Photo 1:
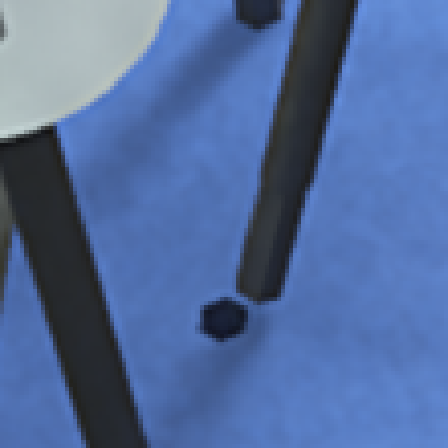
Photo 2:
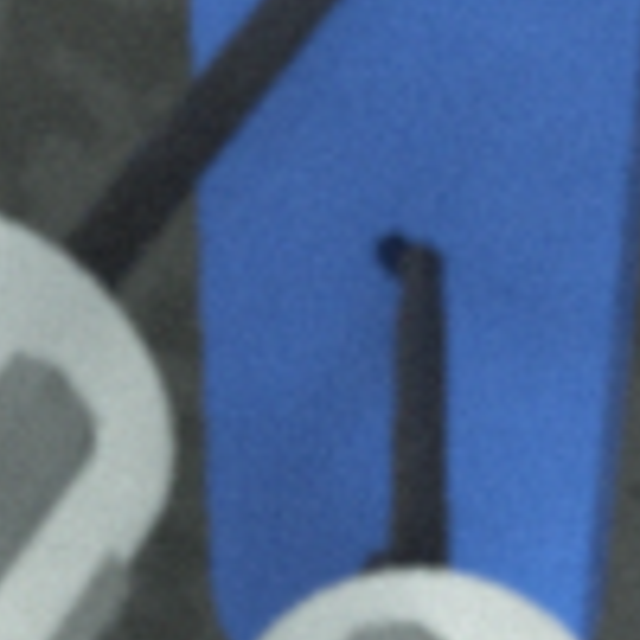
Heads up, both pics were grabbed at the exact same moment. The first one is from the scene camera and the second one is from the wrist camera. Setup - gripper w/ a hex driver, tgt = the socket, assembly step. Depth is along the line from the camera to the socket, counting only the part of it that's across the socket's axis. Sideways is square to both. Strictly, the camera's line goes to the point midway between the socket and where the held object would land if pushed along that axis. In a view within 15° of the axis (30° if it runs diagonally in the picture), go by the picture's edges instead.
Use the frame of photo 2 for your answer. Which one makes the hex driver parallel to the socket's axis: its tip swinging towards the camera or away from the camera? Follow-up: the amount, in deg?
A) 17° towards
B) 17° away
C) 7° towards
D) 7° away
A
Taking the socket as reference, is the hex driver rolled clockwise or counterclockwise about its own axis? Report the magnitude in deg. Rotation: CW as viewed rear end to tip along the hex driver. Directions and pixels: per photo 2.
3° counterclockwise
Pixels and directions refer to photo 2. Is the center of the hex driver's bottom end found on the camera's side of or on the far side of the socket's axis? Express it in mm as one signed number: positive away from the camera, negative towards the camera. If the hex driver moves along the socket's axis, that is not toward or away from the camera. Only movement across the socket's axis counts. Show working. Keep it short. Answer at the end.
Photo 2: tip at (421, 264), socket at (396, 255)
Photo 1: tip at (258, 288), socket at (223, 319)
Let g be the gap along the axis, d the offset away from photo 2's camera, and s the offset to the right in photo 2
s ≈ 1.8 mm
In photo 2 it looks -0.5 mm out along the axis: 0.55 g + 0.84 d - 0.01 s = -0.5
In photo 1 it looks 1.4 mm out along the axis: 0.59 g - 0.57 d - 0.57 s = 1.4
Solving: g = 2.2 mm, d = -2.0 mm
Answer: -2.0
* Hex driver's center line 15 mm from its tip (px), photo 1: (300, 121)
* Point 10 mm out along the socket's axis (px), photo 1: (200, 228)
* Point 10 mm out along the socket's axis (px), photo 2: (351, 326)
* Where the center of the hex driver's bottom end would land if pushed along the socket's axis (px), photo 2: (431, 249)
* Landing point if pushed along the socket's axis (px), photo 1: (262, 307)
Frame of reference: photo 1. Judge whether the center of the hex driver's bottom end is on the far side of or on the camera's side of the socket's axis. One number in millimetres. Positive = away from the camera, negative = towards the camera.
0.2
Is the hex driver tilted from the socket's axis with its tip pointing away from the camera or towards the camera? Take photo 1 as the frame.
Towards
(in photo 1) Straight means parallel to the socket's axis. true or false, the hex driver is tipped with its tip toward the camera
true
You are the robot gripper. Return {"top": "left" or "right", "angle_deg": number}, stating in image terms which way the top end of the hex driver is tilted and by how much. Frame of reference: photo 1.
{"top": "right", "angle_deg": 19}
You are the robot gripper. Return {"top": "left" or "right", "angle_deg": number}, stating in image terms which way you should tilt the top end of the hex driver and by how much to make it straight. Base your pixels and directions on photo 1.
{"top": "left", "angle_deg": 19}
